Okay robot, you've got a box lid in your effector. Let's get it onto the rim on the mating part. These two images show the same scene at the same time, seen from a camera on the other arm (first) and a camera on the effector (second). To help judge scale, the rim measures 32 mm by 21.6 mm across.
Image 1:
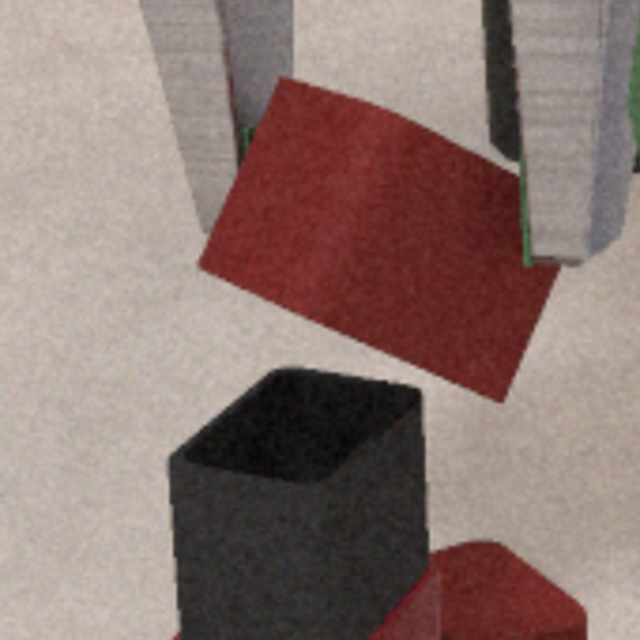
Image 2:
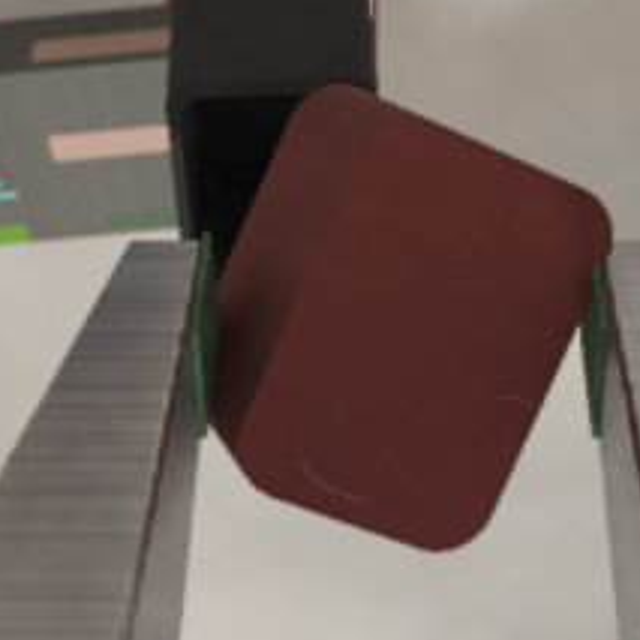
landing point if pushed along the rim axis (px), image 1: [354, 435]
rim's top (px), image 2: [277, 198]
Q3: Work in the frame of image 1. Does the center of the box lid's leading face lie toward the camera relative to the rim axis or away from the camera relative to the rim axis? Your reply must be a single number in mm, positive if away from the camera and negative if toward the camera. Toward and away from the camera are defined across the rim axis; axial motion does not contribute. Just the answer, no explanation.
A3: -3.3
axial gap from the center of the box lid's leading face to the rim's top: 12.9 mm
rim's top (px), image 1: [298, 425]
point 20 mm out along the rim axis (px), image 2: [279, 333]
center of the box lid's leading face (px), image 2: [352, 279]
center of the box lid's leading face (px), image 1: [349, 336]
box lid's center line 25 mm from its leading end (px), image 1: [431, 145]
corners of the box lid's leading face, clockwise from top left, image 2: [312, 66], [532, 164], [390, 480], [166, 398]
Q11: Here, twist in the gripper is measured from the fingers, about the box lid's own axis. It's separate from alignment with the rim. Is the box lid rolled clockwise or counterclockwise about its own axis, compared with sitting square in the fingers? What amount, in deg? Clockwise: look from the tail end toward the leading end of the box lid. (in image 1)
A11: clockwise, 25 degrees
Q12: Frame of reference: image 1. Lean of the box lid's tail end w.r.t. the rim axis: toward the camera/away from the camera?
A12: away
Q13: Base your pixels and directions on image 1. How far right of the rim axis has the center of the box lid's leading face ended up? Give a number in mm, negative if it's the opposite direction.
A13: 6.7
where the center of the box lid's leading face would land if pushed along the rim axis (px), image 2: [347, 194]
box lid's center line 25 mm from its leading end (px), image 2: [428, 341]
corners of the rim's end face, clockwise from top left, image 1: [157, 465], [279, 363], [431, 388], [320, 496]
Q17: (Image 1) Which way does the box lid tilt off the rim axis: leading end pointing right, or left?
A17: left
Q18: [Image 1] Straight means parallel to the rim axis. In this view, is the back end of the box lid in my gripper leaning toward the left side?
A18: No
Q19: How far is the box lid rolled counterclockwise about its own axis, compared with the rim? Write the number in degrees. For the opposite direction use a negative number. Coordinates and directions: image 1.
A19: -31
